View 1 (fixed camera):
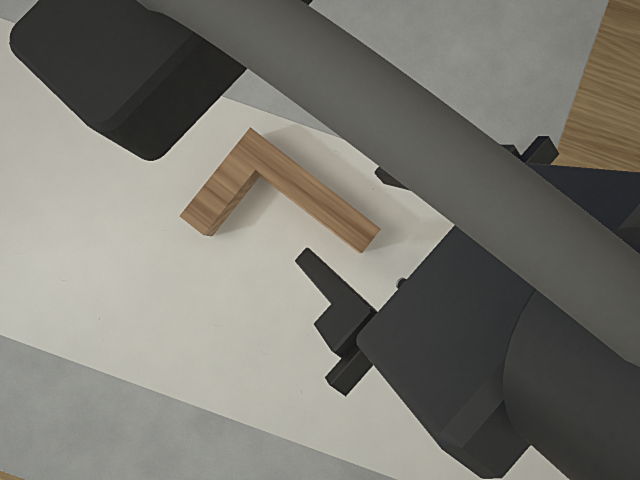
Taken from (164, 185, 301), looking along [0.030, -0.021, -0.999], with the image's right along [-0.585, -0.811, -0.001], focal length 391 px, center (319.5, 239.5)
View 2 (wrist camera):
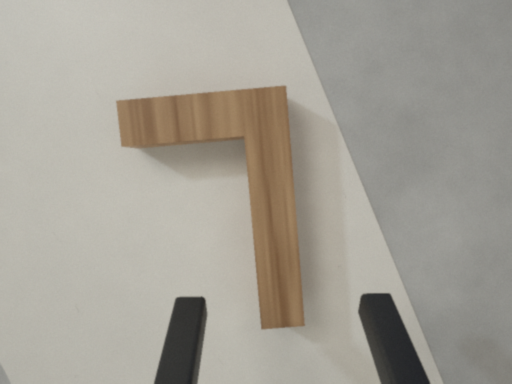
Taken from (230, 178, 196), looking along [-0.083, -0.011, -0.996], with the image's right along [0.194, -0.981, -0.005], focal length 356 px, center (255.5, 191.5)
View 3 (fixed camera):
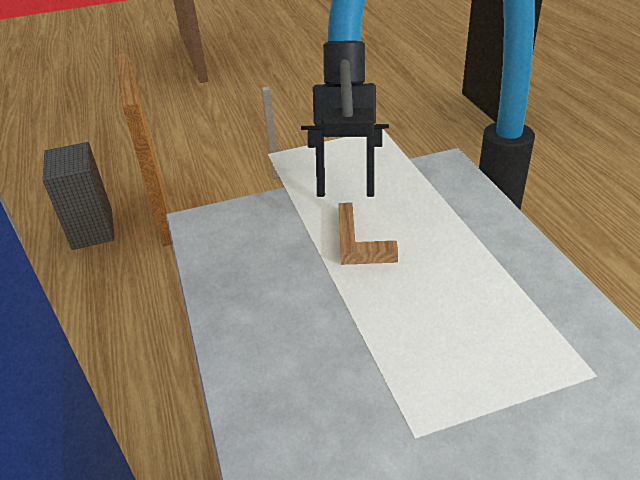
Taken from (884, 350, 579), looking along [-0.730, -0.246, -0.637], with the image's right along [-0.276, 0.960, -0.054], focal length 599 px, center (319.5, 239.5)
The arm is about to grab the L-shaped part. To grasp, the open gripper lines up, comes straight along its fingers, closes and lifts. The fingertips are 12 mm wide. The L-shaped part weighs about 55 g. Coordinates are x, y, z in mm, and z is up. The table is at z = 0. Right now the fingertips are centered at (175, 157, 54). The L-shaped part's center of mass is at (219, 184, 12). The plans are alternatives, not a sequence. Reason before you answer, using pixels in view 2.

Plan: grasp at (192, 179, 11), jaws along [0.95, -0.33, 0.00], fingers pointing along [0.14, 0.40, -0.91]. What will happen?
Open fingertips: (213, 281) and (271, 181)
Their height above the table: 11 mm
Way in: a finger hits the L-shaped part at (294, 187).
Answer: A finger hits the L-shaped part on the way in.

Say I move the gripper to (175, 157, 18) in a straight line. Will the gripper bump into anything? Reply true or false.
Path of the gripper's tip: (282, 301) to (277, 274)
Height above the table: 54 mm to 18 mm
Nothing is in the way.
Answer: false
